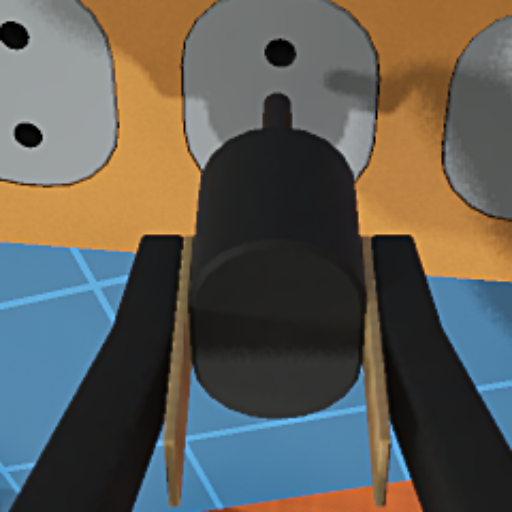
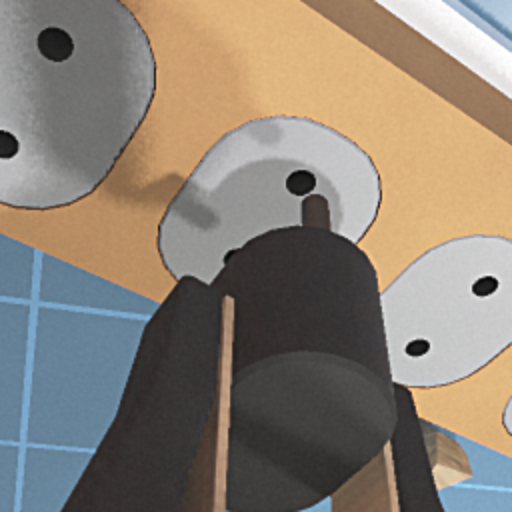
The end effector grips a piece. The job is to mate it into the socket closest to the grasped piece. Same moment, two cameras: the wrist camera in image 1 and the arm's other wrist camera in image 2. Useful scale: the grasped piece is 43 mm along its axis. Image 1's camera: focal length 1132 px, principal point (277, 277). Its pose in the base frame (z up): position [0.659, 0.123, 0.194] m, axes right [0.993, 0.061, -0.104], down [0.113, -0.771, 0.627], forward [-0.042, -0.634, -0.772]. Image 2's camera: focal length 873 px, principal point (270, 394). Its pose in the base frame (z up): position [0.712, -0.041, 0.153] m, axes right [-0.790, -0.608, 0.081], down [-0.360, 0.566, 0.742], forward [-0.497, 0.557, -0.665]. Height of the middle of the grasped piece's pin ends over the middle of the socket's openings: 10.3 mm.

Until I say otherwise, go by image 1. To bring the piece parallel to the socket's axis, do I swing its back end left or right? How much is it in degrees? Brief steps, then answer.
Leading end at (277, 154)
30 mm back along its center line: (277, 273)
If it were straight, that would be at (255, 271)
The difference has a component of 22.3 px right
At about 7.16 px/mm, that's 22.3 / 7.16 = 3.1 mm
Its back end leans asin(3.1 / 30) = 6° that way, so its leading end points left
Final answer: Left, 6°
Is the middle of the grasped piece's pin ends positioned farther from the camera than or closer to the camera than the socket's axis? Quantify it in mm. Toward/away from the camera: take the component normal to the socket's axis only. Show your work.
Image 1: leading end at (277, 154), socket at (279, 104)
Image 2: leading end at (280, 246), socket at (268, 222)
Let g be the gap along the axis, d the offset away from image 1's camera, and s the offset to the right in image 1
s ≈ 1.3 mm
In image 1 it looks 7.8 mm out along the axis: 0.51 g + 0.86 d - 0.01 s = 7.8
In image 2 it looks 4.0 mm out along the axis: 0.61 g - 0.52 d - 0.61 s = 4.0
Solving: g = 10.4 mm, d = 2.9 mm
Final answer: Farther, 2.9 mm
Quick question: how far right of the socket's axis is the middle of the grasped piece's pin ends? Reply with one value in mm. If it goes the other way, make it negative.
1.3
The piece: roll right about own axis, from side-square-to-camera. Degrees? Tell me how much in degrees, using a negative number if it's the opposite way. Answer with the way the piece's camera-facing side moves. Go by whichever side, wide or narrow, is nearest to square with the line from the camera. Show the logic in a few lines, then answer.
Across its leading end, its midline runs from (264, 154) to (290, 154)
Square to the camera, that would run from (264, 154) to (290, 154)
So it's rolled about 0°
Final answer: 0
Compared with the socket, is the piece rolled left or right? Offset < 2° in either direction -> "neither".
neither
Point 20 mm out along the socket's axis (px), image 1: (265, 172)
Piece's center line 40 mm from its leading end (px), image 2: (282, 426)
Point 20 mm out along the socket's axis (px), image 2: (278, 300)
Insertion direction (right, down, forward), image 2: [-0.08, -0.74, 0.67]
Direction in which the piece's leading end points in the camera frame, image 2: [0.00, -0.70, 0.71]
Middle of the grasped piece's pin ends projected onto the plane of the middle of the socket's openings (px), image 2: (274, 208)
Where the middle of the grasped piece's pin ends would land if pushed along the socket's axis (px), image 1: (283, 121)
